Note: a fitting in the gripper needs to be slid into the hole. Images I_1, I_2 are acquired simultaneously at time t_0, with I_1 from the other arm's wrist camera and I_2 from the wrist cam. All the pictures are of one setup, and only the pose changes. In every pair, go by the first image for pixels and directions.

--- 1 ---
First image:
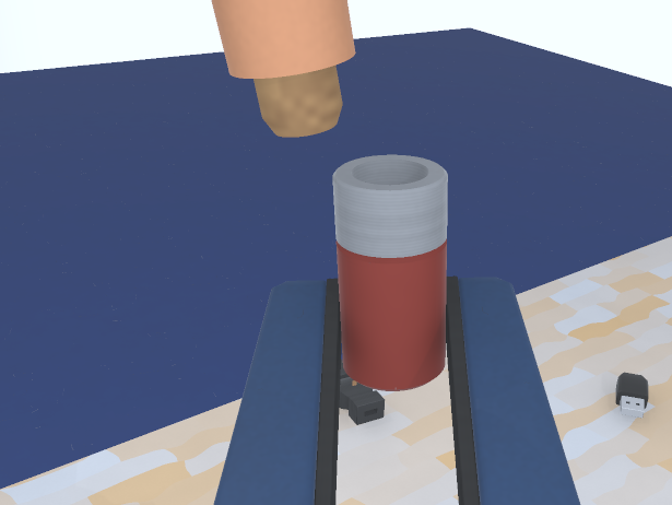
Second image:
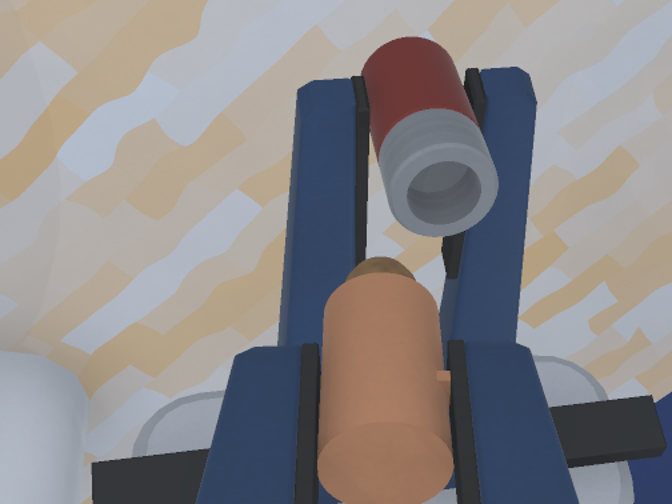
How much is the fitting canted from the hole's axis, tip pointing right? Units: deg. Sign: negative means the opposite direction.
7
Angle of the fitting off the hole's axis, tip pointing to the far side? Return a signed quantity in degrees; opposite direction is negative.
-1
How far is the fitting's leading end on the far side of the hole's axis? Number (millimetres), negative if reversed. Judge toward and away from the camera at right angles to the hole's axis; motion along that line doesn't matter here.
-5.2
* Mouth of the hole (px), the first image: [390, 171]
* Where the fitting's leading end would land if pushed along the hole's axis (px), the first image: [310, 191]
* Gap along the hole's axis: 6.4 mm

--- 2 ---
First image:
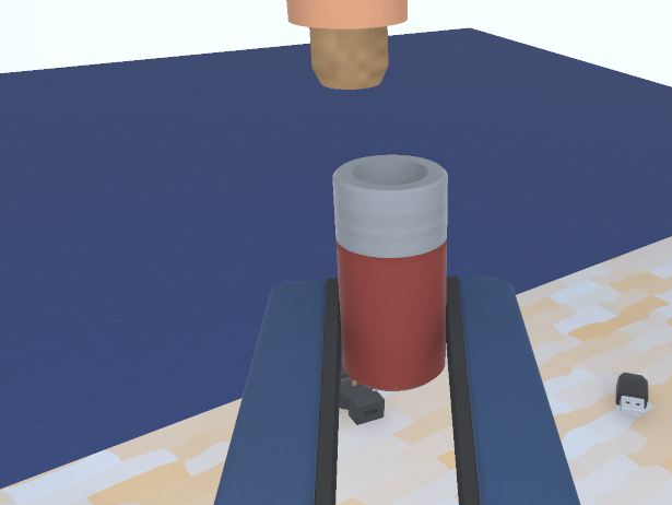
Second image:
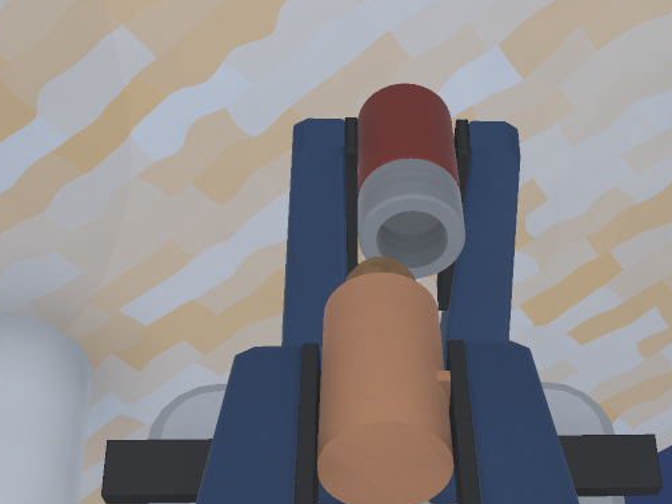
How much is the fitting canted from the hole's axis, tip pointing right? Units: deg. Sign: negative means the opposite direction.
0
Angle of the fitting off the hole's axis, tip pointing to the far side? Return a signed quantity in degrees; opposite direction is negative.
-1
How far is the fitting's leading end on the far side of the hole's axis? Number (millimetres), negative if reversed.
1.9
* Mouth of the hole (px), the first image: [390, 171]
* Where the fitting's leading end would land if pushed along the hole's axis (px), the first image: [354, 166]
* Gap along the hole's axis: 8.8 mm

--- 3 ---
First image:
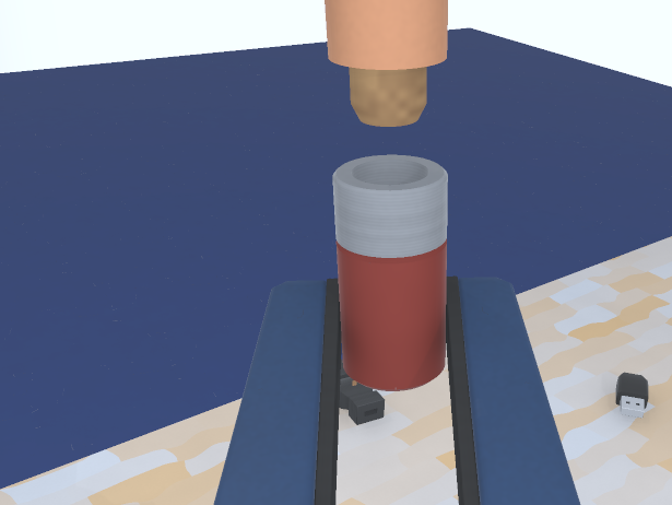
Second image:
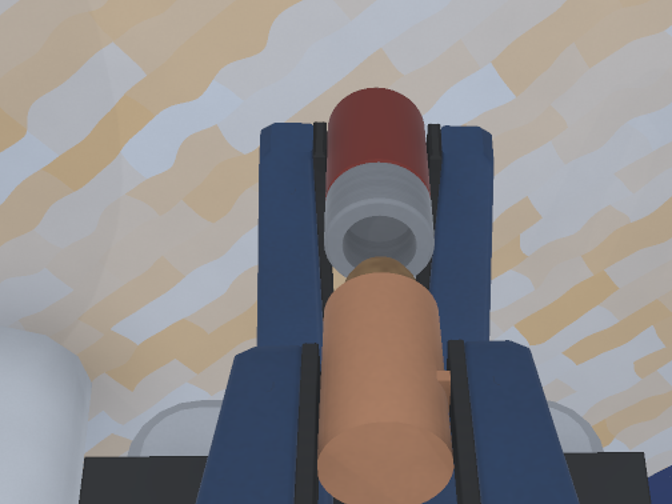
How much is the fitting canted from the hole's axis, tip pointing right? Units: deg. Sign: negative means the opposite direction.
0
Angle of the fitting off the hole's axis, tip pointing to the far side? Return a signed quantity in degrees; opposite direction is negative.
0
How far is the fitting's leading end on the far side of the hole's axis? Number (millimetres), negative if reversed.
0.0
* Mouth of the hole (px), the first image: [390, 171]
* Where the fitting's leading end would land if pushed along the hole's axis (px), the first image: [390, 171]
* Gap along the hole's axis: 5.6 mm

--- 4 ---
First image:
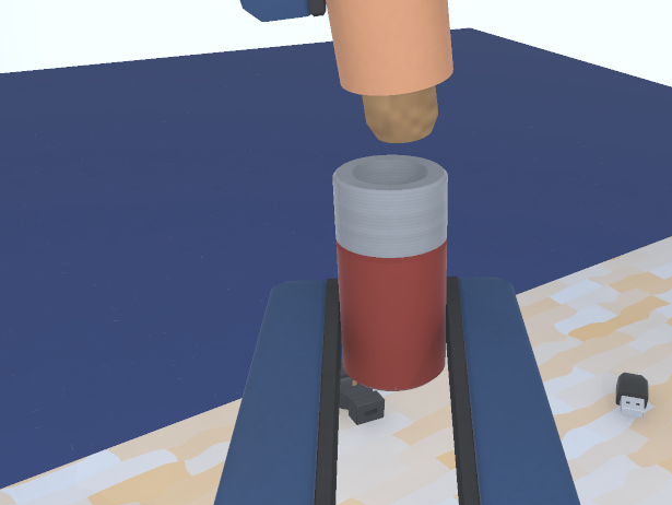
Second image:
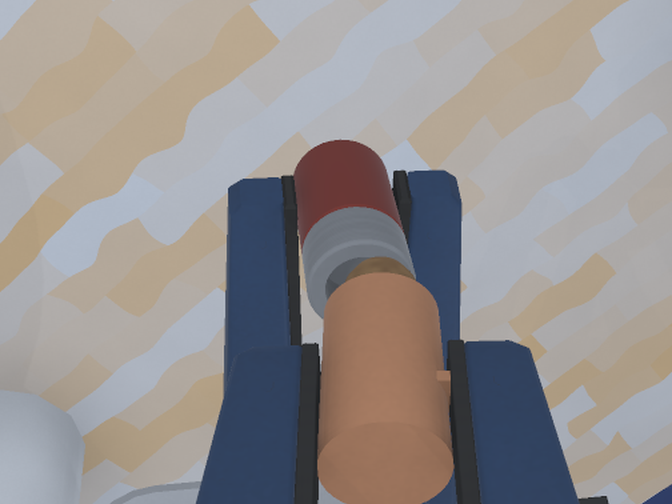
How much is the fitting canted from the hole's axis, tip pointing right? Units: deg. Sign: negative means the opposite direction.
6
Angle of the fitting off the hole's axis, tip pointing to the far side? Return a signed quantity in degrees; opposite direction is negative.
5
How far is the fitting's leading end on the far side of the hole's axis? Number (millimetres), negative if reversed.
3.3
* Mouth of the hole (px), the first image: [390, 171]
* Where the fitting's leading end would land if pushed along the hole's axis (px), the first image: [404, 161]
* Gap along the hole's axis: 3.2 mm
